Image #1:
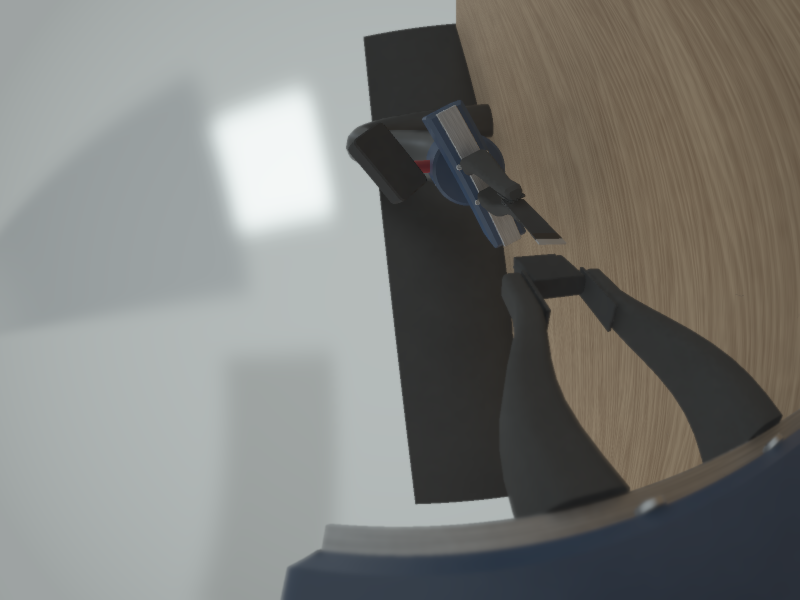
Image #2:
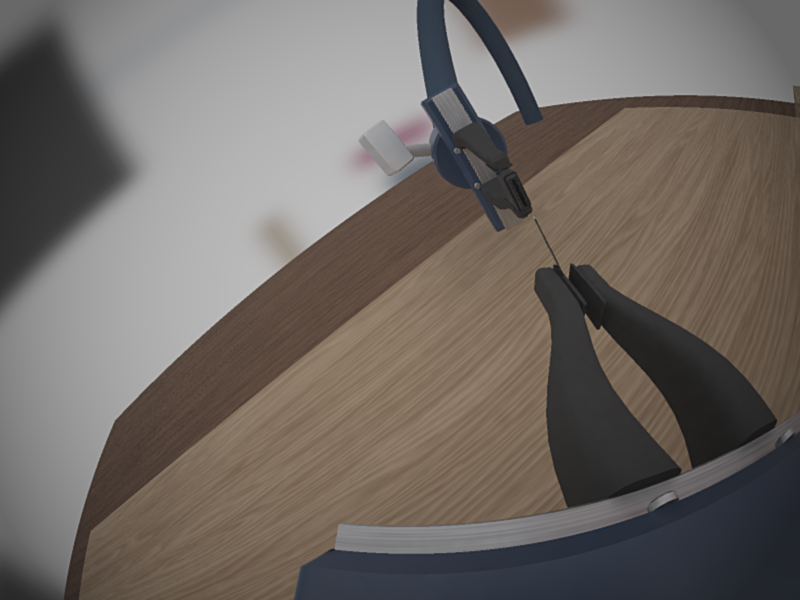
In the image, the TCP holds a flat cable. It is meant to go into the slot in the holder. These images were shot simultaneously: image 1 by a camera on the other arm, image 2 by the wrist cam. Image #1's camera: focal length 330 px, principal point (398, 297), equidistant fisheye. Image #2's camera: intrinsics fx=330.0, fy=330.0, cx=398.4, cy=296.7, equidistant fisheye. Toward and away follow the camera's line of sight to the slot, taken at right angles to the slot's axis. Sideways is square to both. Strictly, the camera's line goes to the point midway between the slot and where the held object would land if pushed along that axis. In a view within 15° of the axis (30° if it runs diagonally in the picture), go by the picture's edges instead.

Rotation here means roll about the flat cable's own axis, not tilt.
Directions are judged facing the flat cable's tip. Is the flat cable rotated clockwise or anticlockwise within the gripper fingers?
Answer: clockwise

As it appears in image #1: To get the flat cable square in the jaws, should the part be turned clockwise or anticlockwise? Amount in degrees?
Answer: anticlockwise, 28 degrees

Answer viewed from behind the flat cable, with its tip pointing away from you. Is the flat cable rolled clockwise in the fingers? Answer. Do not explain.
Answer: no

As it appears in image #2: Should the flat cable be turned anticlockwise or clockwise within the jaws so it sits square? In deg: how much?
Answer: clockwise, 28 degrees

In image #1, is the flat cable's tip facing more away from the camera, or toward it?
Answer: toward
